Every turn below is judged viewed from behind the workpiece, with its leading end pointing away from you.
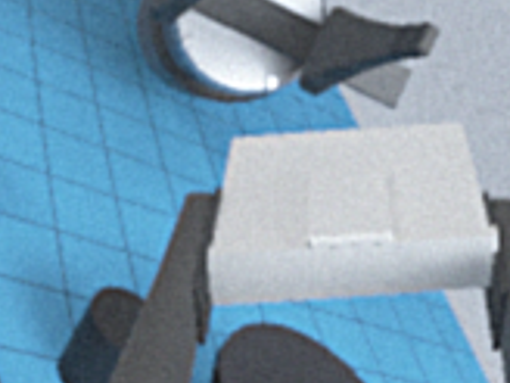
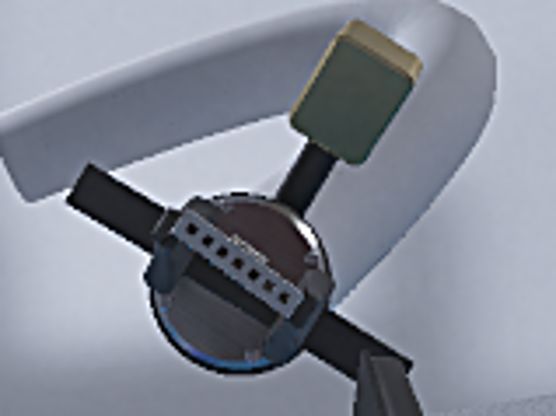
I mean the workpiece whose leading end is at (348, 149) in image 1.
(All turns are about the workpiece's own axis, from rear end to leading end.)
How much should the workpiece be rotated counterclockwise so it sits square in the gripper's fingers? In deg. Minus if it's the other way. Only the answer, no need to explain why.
-5
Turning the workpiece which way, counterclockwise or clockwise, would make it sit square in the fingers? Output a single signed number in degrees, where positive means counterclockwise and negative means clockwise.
-5
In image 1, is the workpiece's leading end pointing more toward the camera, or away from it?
away
